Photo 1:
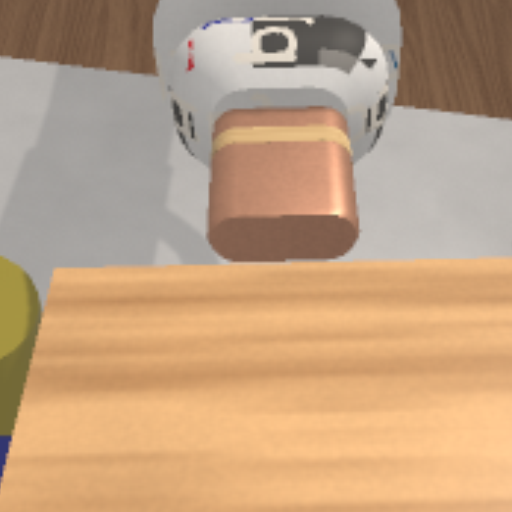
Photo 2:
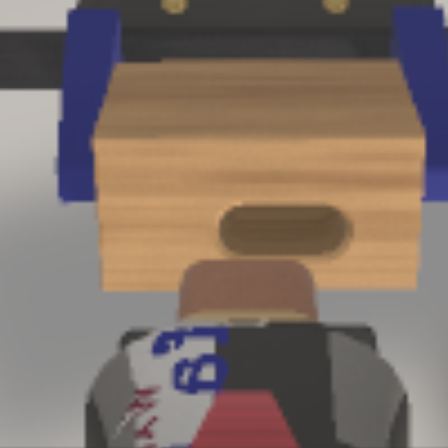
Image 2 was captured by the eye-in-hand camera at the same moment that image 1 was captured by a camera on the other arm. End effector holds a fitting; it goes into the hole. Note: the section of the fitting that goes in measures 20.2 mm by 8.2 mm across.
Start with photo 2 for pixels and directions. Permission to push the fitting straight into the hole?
No. Swing the fitting's tail end 3° nearer to the camera, pivoting on its tip. Move the fitting 5.8 mm to the right. Then push it straight in.
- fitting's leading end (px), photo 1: (283, 239)
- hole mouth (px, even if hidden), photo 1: (334, 330)
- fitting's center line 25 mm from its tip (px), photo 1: (280, 126)
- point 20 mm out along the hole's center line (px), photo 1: (326, 223)
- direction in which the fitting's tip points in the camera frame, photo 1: [0.03, 0.80, -0.60]
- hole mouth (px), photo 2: (282, 232)
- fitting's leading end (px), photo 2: (247, 281)
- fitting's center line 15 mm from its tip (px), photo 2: (247, 336)
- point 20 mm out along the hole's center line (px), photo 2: (286, 290)
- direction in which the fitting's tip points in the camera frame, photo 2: [0.00, -0.47, 0.88]
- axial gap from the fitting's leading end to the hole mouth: 17.0 mm
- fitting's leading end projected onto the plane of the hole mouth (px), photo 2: (247, 233)
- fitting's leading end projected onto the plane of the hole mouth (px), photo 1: (285, 331)
